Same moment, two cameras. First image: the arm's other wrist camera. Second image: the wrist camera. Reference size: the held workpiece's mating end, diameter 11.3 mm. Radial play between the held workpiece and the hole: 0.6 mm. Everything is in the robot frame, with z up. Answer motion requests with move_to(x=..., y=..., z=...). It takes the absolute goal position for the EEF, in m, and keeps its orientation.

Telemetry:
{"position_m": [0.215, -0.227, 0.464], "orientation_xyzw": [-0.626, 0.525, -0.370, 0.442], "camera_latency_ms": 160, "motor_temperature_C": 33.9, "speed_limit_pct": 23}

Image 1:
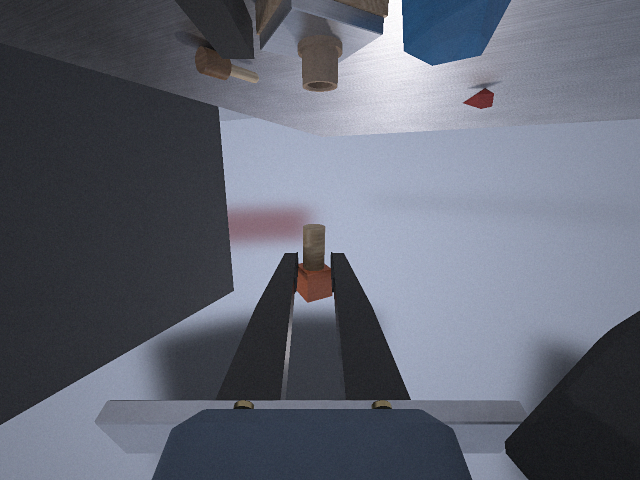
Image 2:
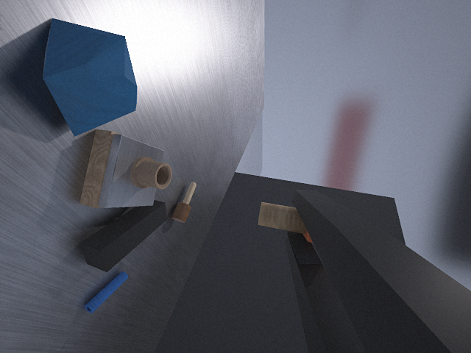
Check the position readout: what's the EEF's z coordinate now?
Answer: 0.464

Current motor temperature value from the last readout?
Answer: 33.9 C

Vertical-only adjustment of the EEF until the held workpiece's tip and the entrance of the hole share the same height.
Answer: move_to(x=0.215, y=-0.227, z=0.397)
